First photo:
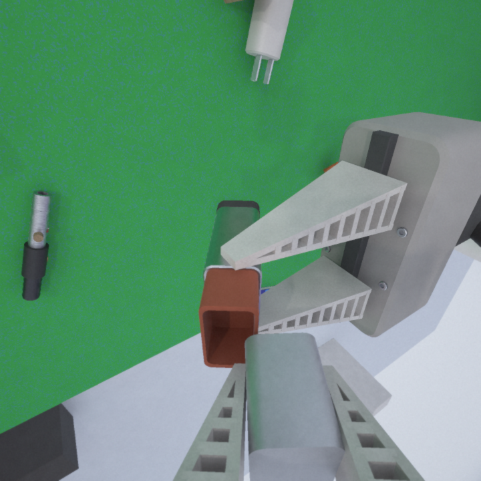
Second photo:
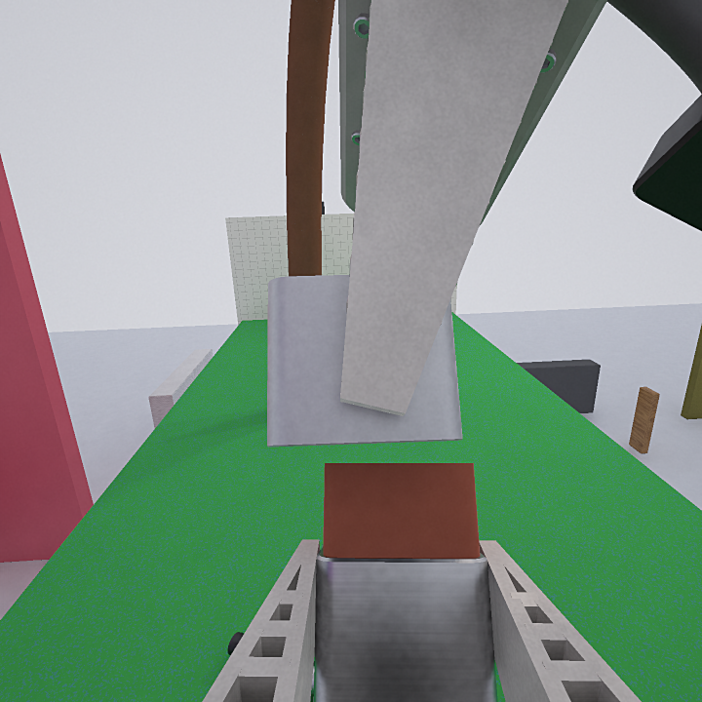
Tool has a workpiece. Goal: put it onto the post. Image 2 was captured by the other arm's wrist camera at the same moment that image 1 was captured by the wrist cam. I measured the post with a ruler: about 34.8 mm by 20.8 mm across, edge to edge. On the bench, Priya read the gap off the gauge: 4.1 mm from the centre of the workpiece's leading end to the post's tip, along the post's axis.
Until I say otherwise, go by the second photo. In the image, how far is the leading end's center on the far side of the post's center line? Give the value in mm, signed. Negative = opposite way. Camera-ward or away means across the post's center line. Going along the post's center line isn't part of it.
-18.7

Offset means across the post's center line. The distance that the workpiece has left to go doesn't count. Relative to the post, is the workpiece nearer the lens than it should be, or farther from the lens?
Nearer

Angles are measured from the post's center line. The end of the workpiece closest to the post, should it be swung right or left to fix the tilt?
It should be swung left.

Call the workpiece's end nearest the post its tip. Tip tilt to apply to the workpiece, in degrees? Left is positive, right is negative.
+1.8°

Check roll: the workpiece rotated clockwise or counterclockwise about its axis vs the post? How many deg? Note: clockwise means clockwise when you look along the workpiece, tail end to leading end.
Counterclockwise, 2.2°

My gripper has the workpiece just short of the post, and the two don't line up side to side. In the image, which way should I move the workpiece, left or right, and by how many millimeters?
Right, 7.4 mm

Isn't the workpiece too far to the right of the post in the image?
No

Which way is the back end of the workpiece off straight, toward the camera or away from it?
Toward the camera, by 3.1°.

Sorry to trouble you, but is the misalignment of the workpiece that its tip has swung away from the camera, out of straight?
Yes
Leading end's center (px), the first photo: (278, 365)
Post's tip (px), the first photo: (229, 340)
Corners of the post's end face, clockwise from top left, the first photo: (197, 305), (259, 307), (256, 369), (204, 367)
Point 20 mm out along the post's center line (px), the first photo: (225, 393)
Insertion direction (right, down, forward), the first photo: [0.04, -0.55, 0.84]
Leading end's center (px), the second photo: (363, 443)
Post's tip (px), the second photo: (396, 463)
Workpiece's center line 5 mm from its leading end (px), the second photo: (362, 419)
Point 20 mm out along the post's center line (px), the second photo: (394, 384)
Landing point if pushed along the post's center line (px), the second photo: (363, 463)
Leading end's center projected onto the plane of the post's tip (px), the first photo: (277, 355)
